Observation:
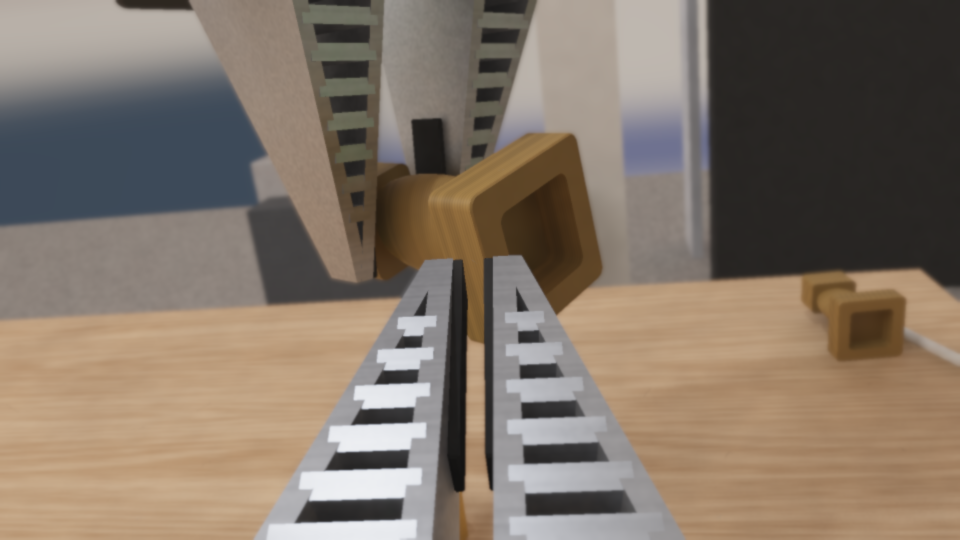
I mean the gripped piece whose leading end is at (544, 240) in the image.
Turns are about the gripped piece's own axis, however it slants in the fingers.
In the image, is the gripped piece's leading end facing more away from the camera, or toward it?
Toward
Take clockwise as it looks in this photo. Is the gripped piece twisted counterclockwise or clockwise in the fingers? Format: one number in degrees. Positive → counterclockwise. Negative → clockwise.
17
